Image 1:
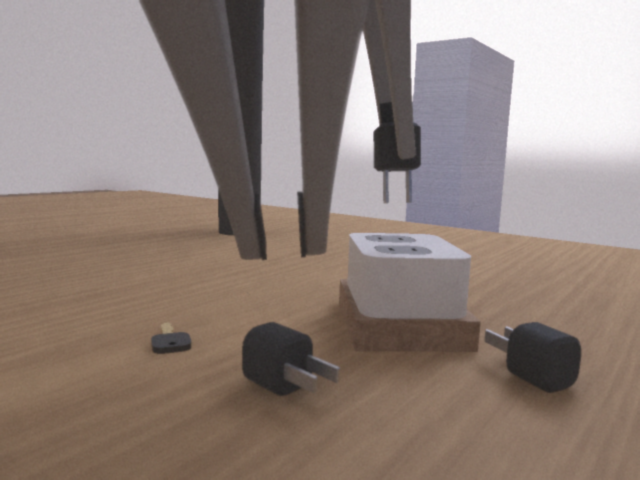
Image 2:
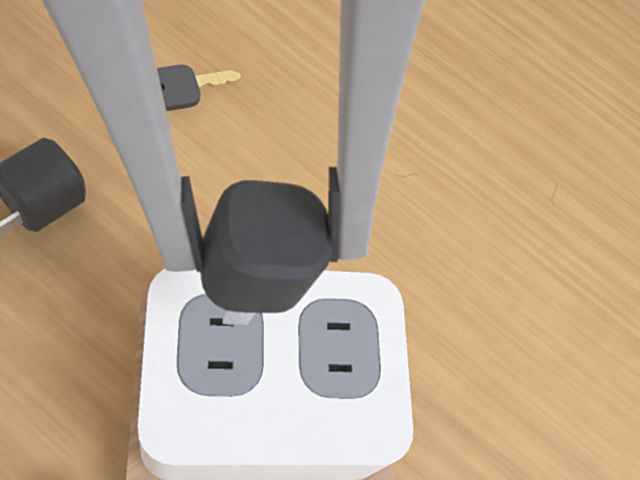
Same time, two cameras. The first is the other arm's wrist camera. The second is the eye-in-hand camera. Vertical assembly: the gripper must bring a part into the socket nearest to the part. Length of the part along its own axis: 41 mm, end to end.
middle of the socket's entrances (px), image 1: [402, 249]
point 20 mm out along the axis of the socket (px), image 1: [405, 213]
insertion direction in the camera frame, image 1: [-0.03, 0.98, 0.17]
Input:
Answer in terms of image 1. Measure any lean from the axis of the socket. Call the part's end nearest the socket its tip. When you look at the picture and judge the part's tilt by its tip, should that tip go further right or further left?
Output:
The tip should go further left.
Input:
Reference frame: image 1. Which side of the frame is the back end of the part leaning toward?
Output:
Left
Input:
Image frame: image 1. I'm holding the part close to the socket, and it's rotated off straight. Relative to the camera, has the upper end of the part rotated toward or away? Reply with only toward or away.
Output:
away
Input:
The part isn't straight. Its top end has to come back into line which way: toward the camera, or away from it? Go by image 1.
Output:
toward
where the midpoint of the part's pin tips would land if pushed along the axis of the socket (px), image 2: [225, 329]
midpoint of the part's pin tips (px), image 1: [397, 203]
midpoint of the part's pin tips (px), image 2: [233, 298]
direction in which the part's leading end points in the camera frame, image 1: [0.02, 1.00, 0.04]
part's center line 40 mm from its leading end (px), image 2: [276, 227]
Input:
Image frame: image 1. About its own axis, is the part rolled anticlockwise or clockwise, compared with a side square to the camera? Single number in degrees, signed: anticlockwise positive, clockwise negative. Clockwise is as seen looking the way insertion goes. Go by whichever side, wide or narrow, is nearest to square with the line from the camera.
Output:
16
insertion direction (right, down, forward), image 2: [-0.20, 0.42, 0.89]
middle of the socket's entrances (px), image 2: [221, 343]
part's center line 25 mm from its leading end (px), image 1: [396, 156]
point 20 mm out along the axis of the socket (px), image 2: [227, 320]
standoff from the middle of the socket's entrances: 25 mm
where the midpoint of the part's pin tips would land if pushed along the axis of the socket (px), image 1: [394, 249]
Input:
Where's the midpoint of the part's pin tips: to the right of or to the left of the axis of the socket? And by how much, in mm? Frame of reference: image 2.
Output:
0 mm
